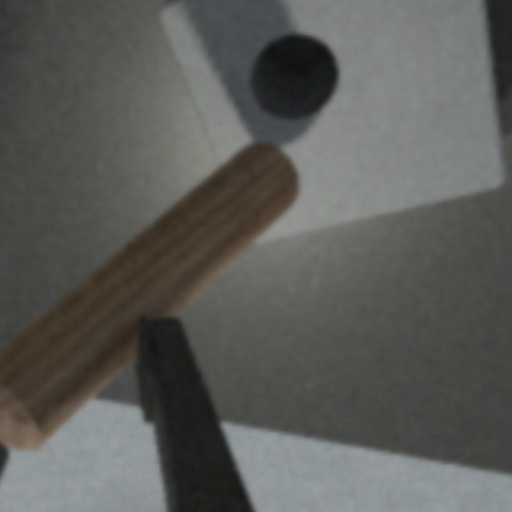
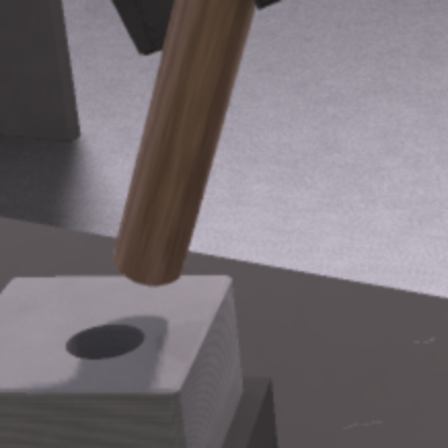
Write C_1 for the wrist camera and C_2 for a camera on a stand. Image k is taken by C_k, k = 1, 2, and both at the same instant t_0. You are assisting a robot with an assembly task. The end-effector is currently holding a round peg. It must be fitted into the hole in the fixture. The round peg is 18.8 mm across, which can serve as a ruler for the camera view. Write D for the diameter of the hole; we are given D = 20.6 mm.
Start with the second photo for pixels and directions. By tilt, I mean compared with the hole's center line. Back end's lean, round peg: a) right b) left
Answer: a

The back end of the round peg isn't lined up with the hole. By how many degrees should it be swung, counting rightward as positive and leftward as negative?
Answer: -17.4°

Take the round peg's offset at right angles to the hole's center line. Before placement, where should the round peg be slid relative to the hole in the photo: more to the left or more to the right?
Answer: It should be slid more to the left.

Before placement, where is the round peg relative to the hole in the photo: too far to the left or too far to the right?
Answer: It's too far to the right.

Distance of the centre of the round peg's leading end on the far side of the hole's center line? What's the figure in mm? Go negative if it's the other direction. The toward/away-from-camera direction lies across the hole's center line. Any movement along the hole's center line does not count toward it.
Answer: +11.8

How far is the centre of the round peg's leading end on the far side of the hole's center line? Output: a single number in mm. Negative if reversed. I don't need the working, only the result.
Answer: +11.8

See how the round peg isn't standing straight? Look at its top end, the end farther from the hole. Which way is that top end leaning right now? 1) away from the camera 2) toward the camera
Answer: 2

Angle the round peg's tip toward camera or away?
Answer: toward

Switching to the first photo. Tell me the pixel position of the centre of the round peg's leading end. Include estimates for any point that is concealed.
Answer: (269, 175)

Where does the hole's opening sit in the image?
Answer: (293, 79)

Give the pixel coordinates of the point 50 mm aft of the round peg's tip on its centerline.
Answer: (146, 284)

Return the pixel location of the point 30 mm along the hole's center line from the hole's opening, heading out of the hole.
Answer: (277, 144)

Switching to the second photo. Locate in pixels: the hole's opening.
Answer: (105, 341)

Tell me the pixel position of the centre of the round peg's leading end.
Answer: (146, 269)

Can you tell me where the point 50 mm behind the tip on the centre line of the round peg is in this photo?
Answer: (188, 106)

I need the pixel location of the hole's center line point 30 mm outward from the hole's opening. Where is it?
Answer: (89, 233)

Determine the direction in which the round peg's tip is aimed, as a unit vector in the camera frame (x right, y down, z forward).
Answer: [-0.25, 0.79, 0.56]

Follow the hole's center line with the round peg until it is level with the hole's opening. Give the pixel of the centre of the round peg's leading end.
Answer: (152, 316)

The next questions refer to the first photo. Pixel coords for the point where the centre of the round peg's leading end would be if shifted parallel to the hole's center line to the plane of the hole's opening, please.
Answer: (276, 146)
